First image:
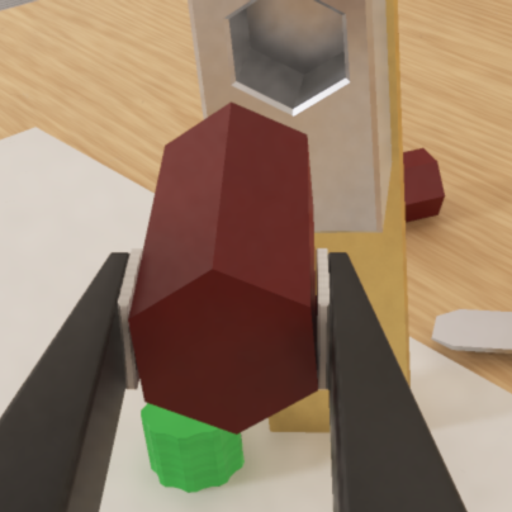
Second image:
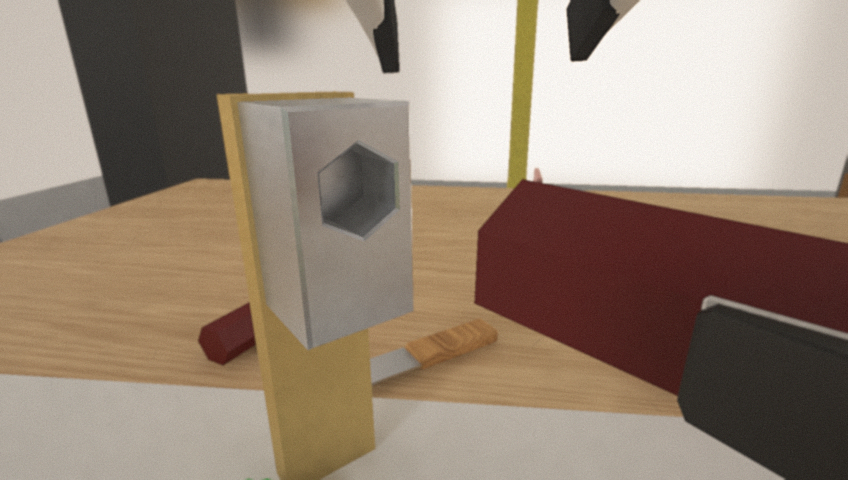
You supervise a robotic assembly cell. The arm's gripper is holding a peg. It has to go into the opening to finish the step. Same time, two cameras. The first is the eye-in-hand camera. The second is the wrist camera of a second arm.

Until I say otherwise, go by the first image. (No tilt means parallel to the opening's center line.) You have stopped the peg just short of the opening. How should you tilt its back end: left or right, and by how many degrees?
Left, 7°
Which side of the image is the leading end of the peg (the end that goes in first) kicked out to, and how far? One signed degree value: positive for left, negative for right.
7°
